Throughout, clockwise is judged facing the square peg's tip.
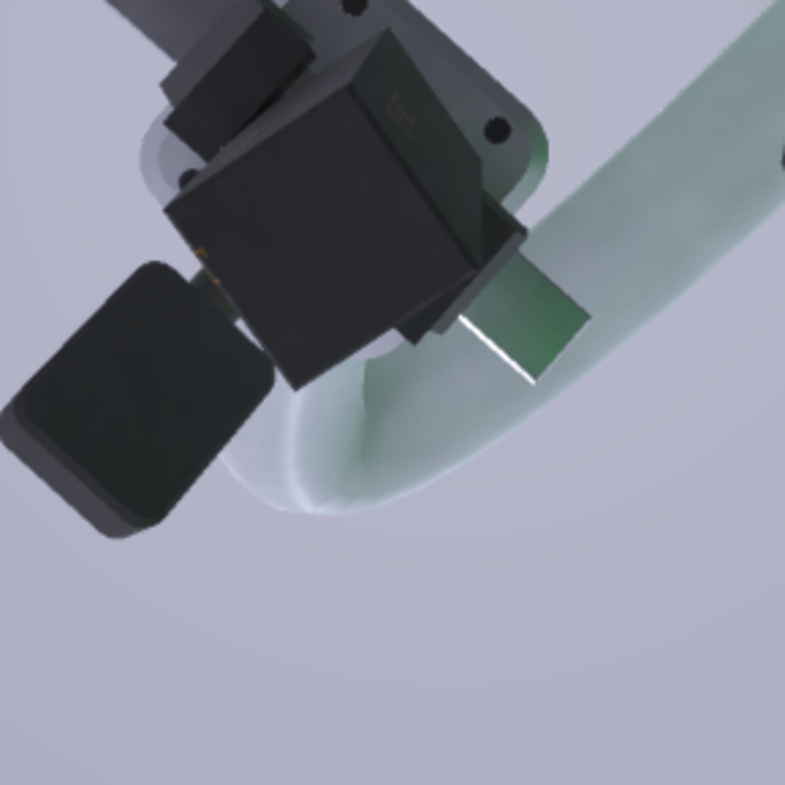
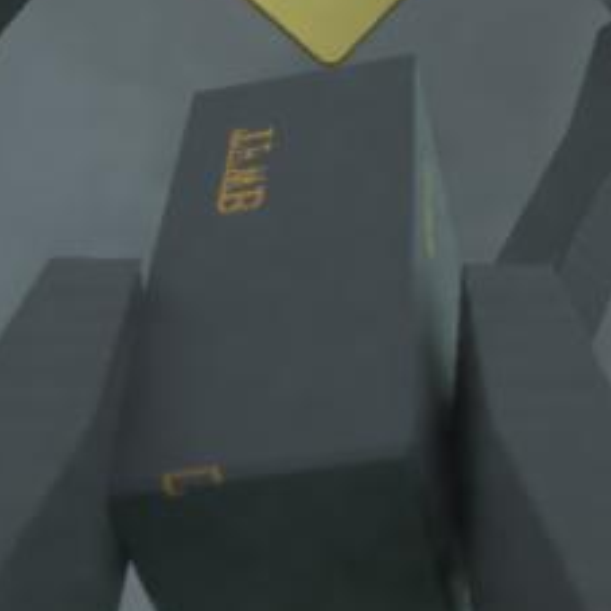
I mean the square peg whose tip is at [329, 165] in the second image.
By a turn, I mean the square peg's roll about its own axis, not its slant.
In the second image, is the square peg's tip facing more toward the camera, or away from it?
away

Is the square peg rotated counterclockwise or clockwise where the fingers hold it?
clockwise
